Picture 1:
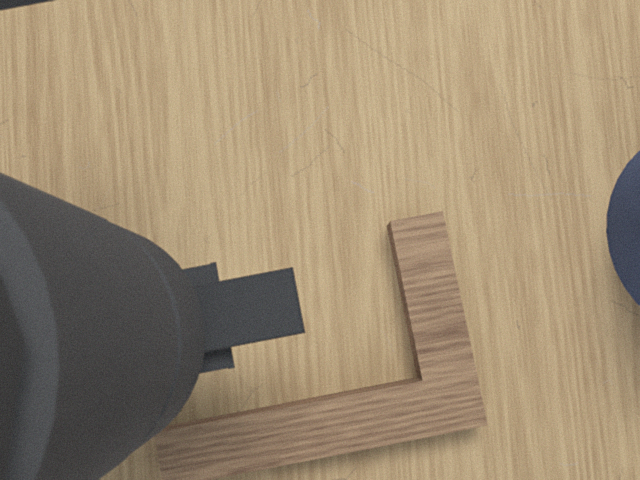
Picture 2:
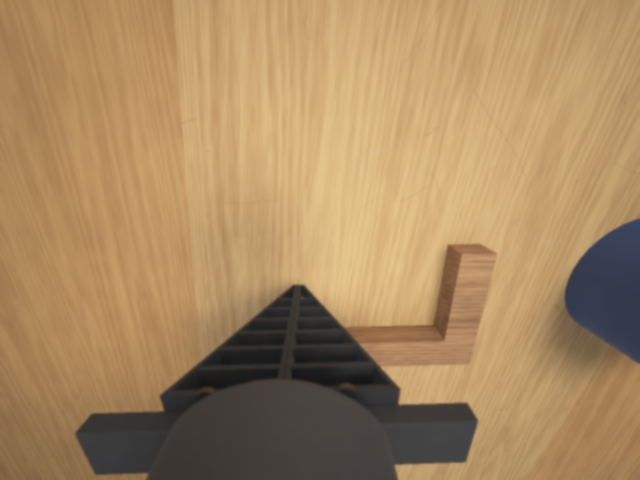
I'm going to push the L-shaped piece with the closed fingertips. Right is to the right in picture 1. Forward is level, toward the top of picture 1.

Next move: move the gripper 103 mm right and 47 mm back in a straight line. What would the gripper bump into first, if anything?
The L-shaped piece
